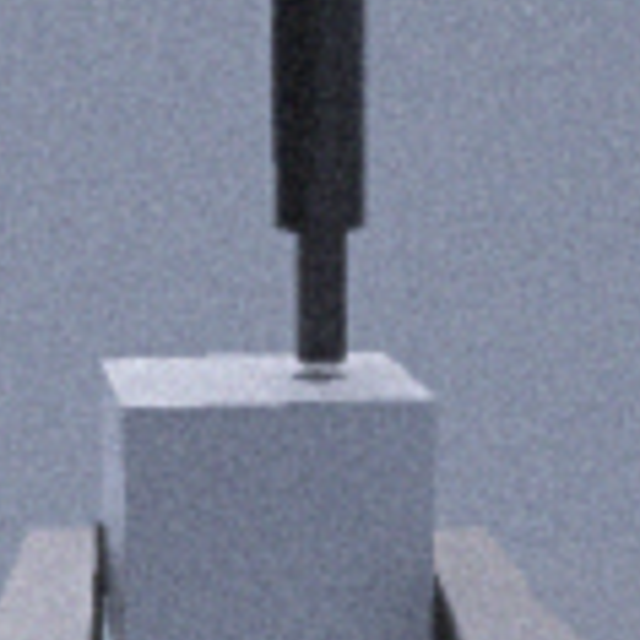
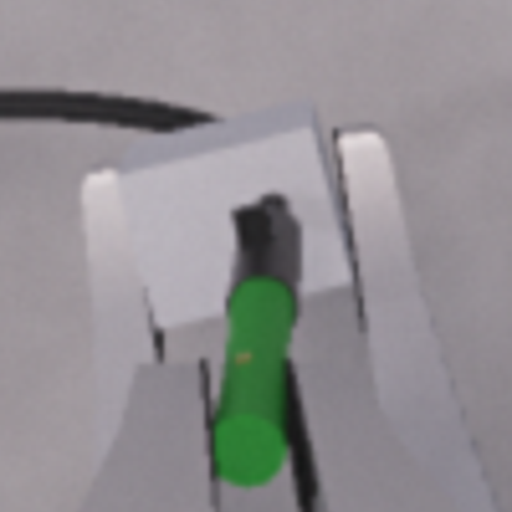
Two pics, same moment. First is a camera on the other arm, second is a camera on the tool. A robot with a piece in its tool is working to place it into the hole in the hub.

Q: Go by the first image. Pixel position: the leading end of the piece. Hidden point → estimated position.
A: (321, 360)

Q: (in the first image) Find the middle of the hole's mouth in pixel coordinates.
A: (317, 375)

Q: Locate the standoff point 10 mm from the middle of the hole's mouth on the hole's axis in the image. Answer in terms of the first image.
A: (318, 249)

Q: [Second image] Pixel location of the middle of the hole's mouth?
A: (271, 219)

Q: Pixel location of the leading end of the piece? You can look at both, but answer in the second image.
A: (273, 208)

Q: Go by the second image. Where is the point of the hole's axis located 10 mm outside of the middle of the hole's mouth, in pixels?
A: (269, 239)

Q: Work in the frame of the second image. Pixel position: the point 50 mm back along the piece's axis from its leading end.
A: (255, 367)

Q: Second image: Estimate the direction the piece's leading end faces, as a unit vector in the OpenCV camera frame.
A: [0.09, -0.29, 0.95]

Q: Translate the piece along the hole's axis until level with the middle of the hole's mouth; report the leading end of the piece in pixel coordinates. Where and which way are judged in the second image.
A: (273, 206)

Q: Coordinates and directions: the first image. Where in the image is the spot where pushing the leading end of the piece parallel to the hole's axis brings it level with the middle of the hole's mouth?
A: (321, 372)

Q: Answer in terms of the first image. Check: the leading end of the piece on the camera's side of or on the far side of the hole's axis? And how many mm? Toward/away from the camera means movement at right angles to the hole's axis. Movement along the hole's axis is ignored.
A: Far side, 1 mm

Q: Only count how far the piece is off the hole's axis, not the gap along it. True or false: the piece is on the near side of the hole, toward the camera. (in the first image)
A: False

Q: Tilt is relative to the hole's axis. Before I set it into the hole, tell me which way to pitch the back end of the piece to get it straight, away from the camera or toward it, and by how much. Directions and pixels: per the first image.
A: Away from the camera by 4.3°

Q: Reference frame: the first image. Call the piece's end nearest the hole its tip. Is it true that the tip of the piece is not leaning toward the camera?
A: Yes

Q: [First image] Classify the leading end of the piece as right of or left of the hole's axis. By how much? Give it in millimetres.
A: 0 mm

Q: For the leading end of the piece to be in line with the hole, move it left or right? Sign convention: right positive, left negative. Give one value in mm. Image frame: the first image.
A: 0

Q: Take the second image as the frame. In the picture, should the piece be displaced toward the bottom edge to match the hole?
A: Yes

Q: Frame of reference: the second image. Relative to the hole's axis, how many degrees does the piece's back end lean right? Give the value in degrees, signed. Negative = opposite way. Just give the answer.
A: -0.6
